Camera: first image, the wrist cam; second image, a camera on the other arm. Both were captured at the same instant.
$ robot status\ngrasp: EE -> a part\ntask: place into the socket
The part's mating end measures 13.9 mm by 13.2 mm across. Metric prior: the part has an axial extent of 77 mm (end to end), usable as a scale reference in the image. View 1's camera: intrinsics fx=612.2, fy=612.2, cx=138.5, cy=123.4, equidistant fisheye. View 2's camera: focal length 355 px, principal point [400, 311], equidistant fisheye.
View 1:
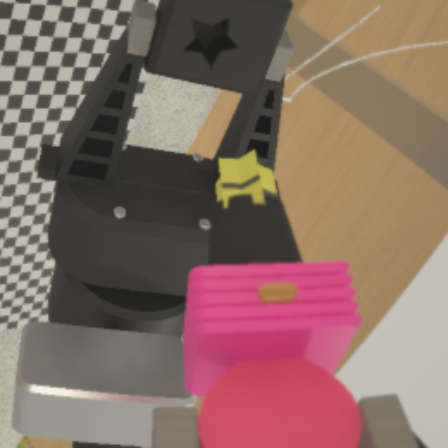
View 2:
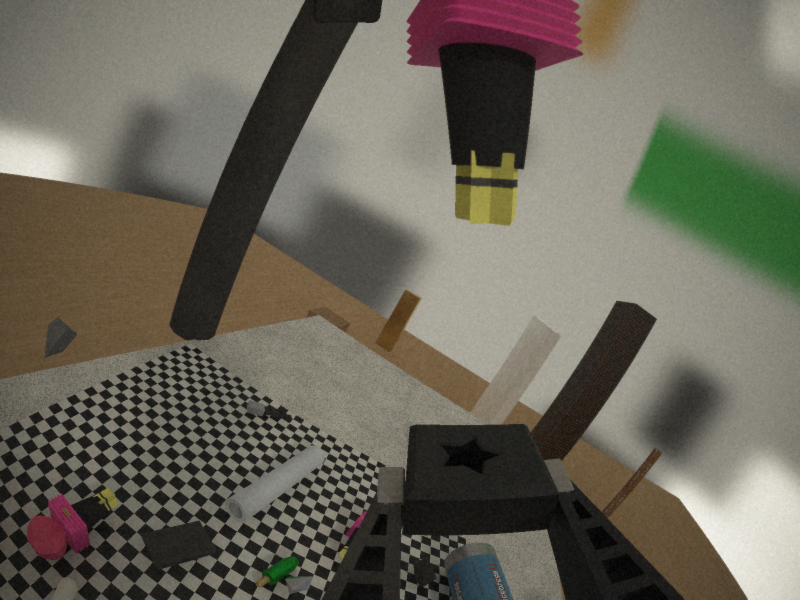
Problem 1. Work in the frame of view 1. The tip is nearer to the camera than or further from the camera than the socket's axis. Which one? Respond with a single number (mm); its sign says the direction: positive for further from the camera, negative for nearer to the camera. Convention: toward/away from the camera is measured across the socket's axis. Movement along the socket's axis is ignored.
3.7

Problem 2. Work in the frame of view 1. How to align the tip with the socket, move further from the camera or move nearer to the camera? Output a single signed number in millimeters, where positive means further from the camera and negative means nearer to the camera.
-3.7

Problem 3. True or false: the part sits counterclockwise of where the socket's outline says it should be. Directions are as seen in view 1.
True.

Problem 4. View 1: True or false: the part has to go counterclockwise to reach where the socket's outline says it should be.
False.

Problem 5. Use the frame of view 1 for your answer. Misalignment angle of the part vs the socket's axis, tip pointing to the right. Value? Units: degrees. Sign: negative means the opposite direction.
6

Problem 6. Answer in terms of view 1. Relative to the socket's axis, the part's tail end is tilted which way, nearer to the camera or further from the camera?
Further
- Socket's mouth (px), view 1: [211, 41]
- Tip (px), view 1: [241, 170]
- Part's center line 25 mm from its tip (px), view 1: [254, 256]
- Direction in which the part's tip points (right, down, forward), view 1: [0.01, -0.67, 0.74]
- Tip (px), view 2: [486, 220]
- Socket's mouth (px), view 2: [468, 453]
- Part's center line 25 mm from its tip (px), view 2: [489, 107]
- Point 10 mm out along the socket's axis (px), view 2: [471, 424]
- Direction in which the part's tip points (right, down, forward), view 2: [0.01, 0.92, 0.39]
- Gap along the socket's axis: 62.5 mm
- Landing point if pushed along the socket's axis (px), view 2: [469, 463]
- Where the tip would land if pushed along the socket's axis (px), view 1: [206, 54]

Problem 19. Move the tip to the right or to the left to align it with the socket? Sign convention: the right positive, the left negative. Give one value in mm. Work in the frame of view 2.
-0.6
